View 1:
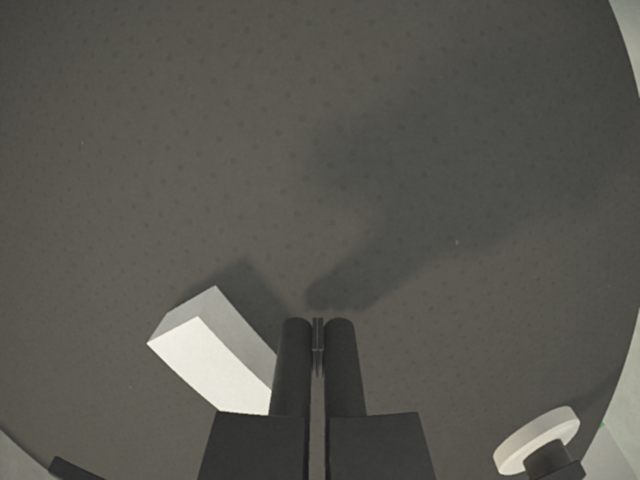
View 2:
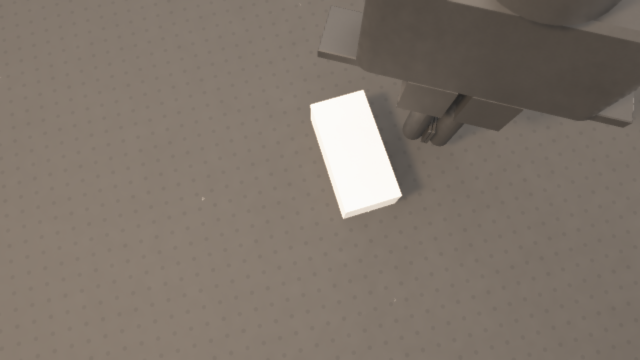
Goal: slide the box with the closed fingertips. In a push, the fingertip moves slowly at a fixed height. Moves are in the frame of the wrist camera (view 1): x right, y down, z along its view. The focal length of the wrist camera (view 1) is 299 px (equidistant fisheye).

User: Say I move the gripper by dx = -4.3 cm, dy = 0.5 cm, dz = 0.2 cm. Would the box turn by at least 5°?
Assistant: Yes.

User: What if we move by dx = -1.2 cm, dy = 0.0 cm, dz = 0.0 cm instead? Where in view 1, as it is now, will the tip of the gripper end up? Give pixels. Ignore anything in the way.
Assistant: (288, 330)

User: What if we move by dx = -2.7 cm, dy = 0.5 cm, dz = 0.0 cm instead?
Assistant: (250, 342)
